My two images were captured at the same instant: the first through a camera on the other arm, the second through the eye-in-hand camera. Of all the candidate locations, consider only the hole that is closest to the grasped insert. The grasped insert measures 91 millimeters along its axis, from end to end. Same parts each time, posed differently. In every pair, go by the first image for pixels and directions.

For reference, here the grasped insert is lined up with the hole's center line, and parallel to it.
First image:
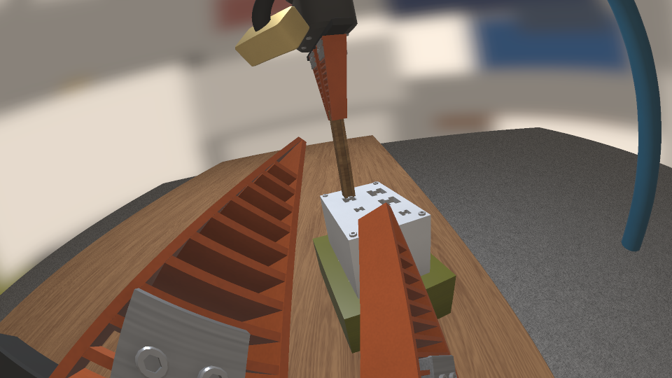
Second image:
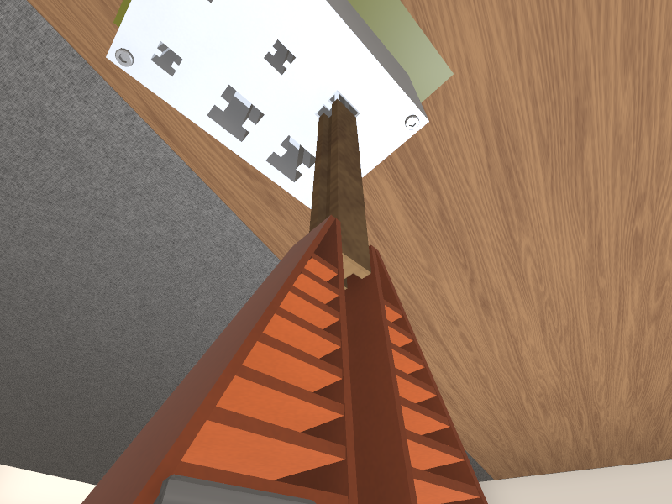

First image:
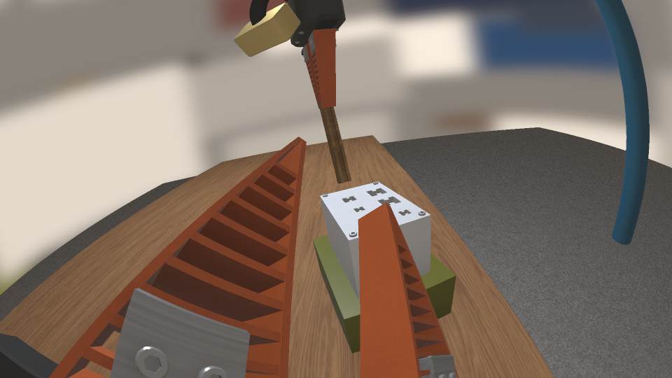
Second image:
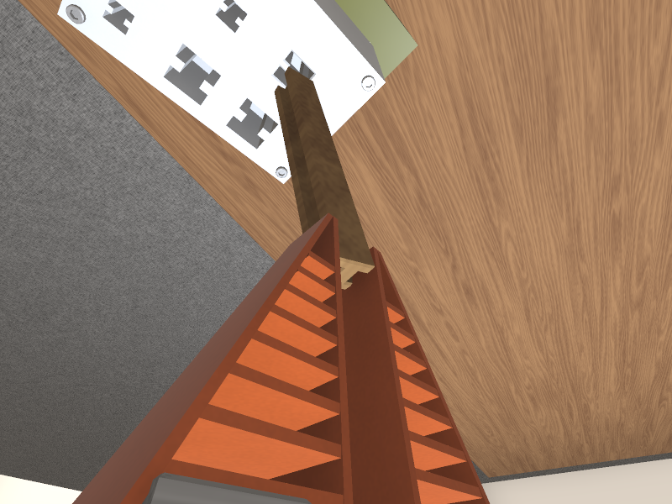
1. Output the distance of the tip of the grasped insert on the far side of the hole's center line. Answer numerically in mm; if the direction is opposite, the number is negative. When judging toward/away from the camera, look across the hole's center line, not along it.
0

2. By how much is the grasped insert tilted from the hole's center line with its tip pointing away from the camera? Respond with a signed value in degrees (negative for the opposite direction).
-15

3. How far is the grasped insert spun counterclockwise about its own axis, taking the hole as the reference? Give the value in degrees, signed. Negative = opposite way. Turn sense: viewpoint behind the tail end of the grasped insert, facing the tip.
9

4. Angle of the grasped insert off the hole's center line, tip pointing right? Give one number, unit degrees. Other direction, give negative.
4
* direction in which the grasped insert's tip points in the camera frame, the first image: [0.23, 0.97, 0.07]

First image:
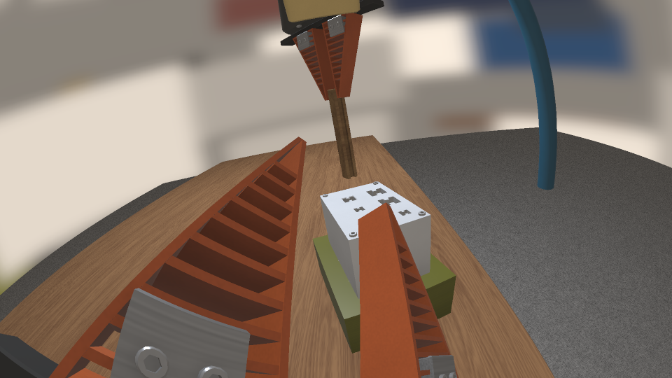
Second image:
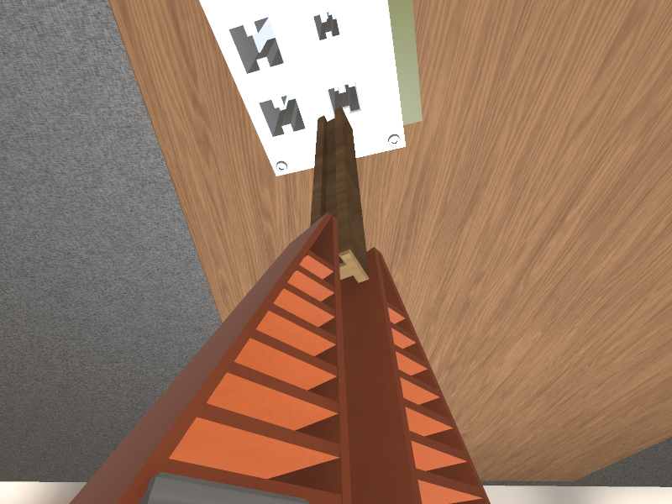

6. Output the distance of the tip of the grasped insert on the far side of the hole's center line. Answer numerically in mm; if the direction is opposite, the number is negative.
1

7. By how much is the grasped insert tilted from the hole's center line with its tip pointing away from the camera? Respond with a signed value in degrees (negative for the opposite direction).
2

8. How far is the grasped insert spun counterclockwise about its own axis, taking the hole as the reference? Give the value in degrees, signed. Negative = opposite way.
13

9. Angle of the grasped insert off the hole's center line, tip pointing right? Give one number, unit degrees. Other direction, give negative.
1
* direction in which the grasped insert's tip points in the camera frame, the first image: [0.17, 0.92, 0.35]
